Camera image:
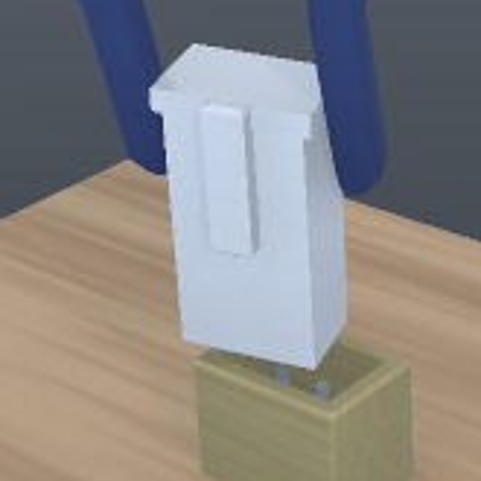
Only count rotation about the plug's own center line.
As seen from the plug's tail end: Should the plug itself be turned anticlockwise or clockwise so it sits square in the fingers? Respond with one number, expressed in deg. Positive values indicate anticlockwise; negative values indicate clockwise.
8
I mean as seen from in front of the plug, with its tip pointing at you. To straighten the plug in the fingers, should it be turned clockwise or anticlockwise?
clockwise
